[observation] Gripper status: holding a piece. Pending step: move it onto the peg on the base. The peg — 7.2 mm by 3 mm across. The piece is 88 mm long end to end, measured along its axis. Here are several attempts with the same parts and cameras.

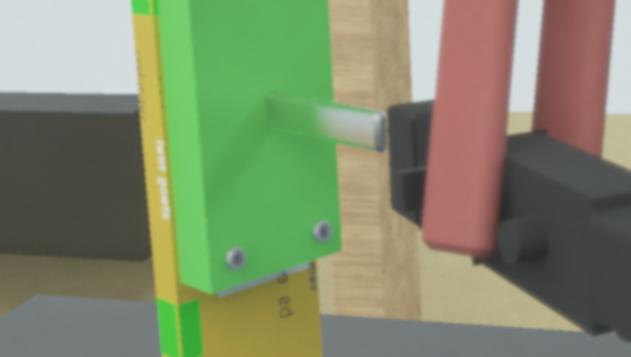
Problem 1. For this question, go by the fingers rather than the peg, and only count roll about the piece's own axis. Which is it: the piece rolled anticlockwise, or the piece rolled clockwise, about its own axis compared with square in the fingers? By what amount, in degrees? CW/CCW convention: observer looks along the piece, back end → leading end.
Anticlockwise, 16.4 deg
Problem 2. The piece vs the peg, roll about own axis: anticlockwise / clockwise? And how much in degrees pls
Anticlockwise, 0.3 deg
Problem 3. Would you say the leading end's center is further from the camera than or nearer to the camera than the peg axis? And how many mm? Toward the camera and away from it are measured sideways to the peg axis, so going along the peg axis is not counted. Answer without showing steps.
Further, 0.7 mm
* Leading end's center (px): (426, 152)
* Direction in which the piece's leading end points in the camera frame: [-0.40, -0.21, 0.89]

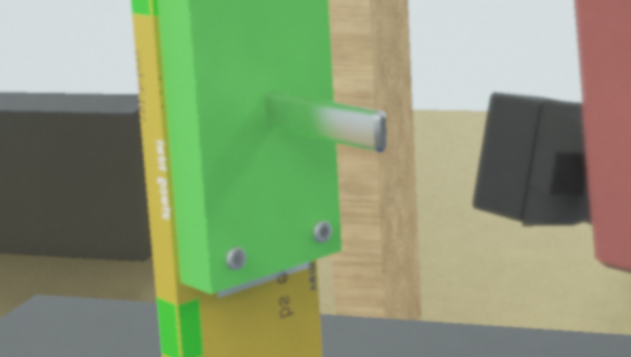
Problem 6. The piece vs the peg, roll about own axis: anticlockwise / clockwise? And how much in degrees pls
Clockwise, 13.7 deg
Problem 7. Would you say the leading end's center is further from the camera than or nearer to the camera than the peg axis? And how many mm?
Nearer, 0.7 mm
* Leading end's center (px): (508, 151)
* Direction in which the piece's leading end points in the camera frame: [-0.70, -0.17, 0.70]

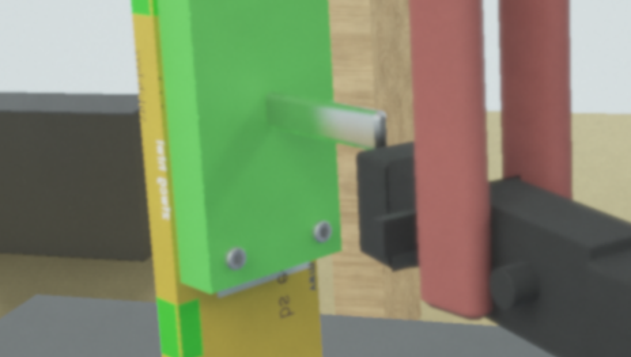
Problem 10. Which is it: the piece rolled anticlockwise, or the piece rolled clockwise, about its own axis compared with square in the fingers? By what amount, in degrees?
Anticlockwise, 0.5 deg
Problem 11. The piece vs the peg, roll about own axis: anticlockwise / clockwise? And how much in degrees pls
Anticlockwise, 0.4 deg
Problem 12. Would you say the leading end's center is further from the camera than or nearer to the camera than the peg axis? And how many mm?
Further, 3.6 mm
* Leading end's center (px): (391, 195)
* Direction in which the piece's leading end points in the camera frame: [-0.51, -0.20, 0.83]

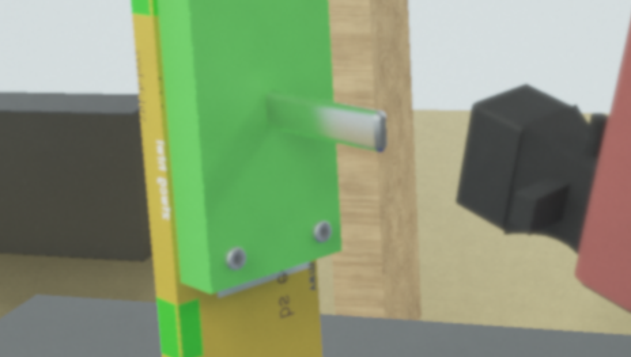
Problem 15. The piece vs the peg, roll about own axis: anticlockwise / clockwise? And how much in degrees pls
Anticlockwise, 3.0 deg
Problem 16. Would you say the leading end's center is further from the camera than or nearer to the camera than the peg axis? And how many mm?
Nearer, 0.6 mm
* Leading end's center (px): (490, 143)
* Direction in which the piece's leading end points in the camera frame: [-0.71, -0.39, 0.58]

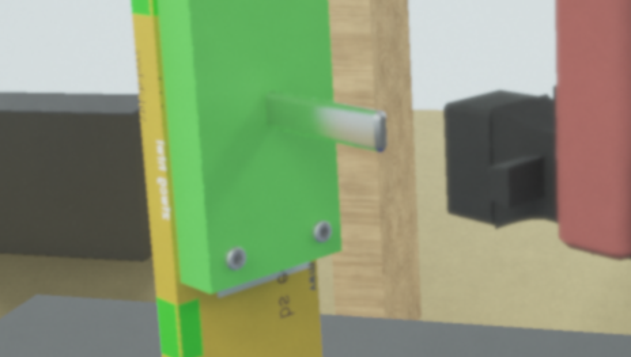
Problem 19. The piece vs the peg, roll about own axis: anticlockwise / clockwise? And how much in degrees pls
0.0 deg
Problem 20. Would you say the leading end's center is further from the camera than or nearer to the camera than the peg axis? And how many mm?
0.0 mm
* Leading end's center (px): (474, 151)
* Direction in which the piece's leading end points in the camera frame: [-0.68, -0.14, 0.72]

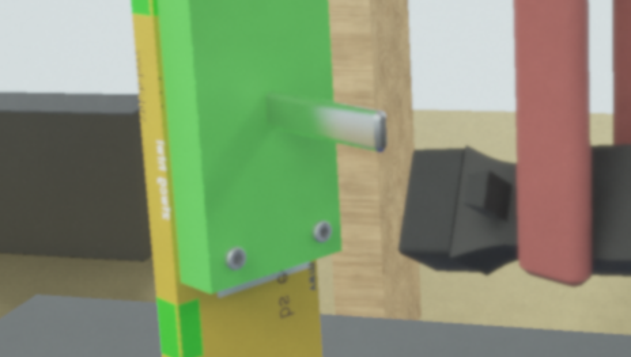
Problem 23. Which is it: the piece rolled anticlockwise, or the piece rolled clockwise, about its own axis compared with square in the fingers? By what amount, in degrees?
Clockwise, 29.6 deg
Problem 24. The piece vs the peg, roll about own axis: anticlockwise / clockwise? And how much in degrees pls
Clockwise, 30.5 deg
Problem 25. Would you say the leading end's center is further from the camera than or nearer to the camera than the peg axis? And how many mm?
Further, 6.1 mm
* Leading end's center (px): (425, 211)
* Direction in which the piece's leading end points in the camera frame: [-0.84, 0.04, 0.55]

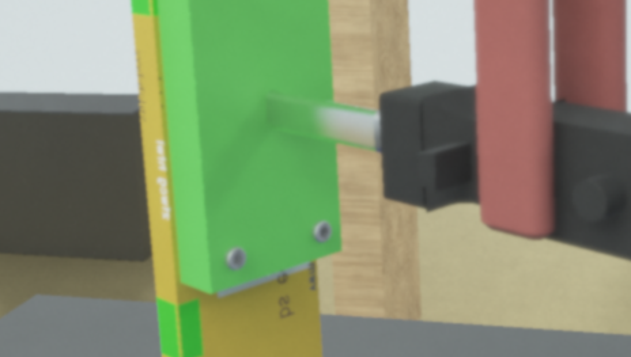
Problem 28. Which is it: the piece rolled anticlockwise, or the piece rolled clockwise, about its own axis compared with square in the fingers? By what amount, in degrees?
0.0 deg
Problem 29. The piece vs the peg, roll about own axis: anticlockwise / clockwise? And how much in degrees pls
0.0 deg
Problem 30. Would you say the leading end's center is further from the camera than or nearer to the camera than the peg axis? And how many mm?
Further, 0.1 mm
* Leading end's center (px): (409, 138)
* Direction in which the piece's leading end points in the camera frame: [-0.68, -0.14, 0.72]

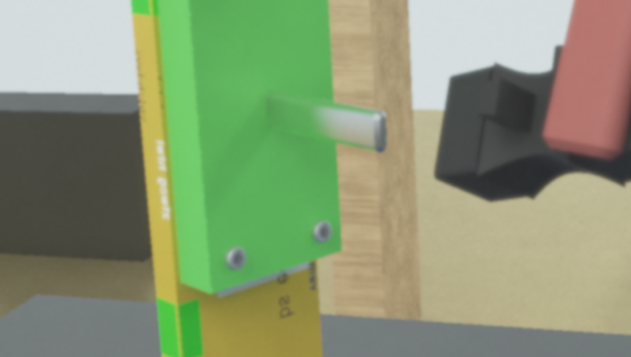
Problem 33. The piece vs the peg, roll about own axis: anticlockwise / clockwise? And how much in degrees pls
Clockwise, 30.1 deg
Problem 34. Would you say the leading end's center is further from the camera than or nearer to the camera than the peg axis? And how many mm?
Further, 4.1 mm
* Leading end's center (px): (470, 139)
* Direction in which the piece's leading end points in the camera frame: [-0.65, 0.14, 0.75]
